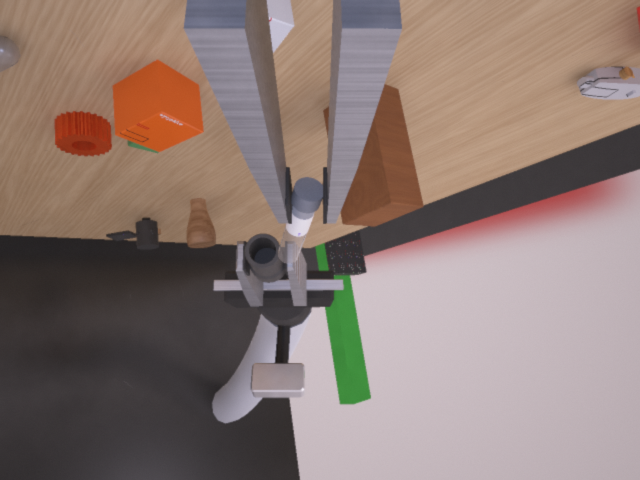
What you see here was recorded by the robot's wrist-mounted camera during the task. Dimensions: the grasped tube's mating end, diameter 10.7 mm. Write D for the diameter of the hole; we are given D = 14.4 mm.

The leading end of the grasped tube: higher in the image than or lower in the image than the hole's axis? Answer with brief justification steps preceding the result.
Leading end at [287, 255], hole at [262, 250]
Gap along the axis ≈ 4.2 mm
Pushed straight in, it lands at [288, 257]
Its miss has a component of 6.4 px down in the image
Scale that way ≈ 1.85 px/mm
Offset = 6.4 / 1.85 = 3.5 mm
So: lower
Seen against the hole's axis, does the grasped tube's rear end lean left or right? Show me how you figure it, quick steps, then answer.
Leading end at [287, 255]
50 mm back along its center line: [307, 196]
If it were straight, that would be at [282, 229]
The difference has a component of 24.1 px right
At about 2.42 px/mm, that's 24.1 / 2.42 = 10.0 mm
Its rear end leans asin(10.0 / 50) = 12° that way, so its leading end points left
So: right
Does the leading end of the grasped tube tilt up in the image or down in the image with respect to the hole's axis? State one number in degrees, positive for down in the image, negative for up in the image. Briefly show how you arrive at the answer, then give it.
Leading end at [287, 255]
50 mm back along its center line: [307, 196]
If it were straight, that would be at [282, 229]
The difference has a component of 36.1 px up in the image
At about 2.31 px/mm, that's 36.1 / 2.31 = 15.6 mm
Its rear end leans asin(15.6 / 50) = 18° that way, so its leading end points down in the image
So: 18
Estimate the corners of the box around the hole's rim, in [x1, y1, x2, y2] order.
[248, 237, 276, 263]
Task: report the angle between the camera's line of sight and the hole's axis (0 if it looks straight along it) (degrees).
14°
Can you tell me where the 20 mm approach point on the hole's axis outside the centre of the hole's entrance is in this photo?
[258, 241]
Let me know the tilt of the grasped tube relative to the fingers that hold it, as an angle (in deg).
19°
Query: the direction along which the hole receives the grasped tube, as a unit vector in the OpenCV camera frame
[-0.04, 0.25, 0.97]
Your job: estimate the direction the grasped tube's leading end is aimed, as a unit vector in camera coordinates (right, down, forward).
[-0.23, 0.53, 0.82]
